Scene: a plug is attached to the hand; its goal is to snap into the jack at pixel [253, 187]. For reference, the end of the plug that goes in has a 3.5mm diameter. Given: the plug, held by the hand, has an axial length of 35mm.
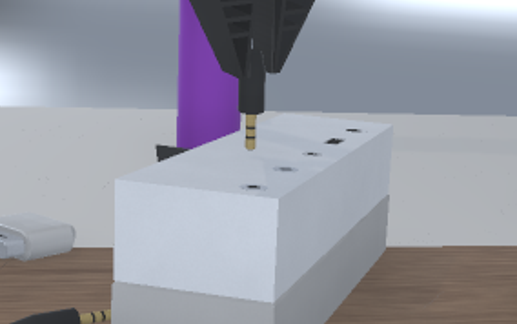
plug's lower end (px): (250, 148)
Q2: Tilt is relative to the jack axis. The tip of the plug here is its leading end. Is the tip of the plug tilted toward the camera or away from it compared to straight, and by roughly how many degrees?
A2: Away from the camera, 12.0°
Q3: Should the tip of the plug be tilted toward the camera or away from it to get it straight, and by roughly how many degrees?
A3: Toward the camera, 12.0°
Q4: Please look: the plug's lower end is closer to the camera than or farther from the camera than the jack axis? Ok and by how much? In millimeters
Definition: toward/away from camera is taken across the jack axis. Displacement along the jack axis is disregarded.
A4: Hard to tell from this view: probably between 46.0 mm farther and 57.0 mm farther. I'd look again from closer, or from another side.
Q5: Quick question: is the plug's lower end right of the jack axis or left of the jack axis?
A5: left
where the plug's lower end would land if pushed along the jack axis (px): (249, 156)
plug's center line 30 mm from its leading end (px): (252, 64)
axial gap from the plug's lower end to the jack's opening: 2.7 mm
